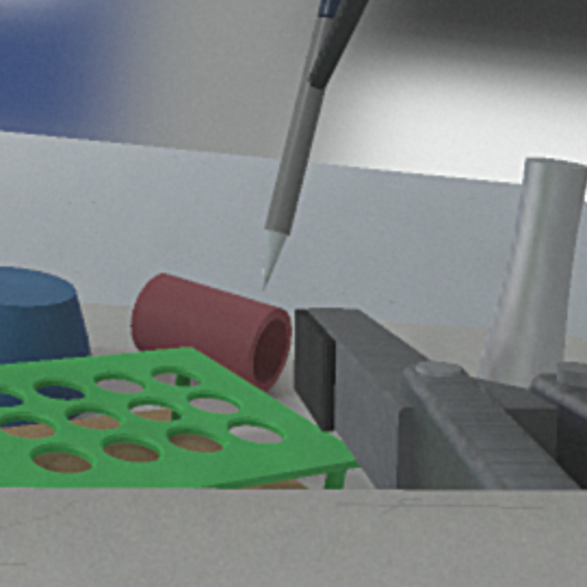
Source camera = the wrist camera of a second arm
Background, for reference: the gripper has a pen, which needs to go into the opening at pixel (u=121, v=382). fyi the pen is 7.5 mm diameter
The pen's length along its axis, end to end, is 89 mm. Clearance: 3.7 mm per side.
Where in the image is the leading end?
(262, 291)

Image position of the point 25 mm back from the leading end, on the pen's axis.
(283, 205)

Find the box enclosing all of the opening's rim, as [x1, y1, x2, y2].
[95, 372, 146, 392]

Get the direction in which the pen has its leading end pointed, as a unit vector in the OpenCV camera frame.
[-0.25, 0.96, -0.09]

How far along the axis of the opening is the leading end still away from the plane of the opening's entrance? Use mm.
33.6 mm

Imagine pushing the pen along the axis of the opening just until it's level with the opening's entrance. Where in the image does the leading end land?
(247, 403)

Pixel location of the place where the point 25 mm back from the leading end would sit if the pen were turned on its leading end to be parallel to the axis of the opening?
(274, 204)

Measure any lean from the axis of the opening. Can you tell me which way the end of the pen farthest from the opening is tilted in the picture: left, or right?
Right

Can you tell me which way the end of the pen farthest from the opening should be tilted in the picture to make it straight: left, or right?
Left

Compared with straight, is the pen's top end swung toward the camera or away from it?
The top end is swung away from the camera.

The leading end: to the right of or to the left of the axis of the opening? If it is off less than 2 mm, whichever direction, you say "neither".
right
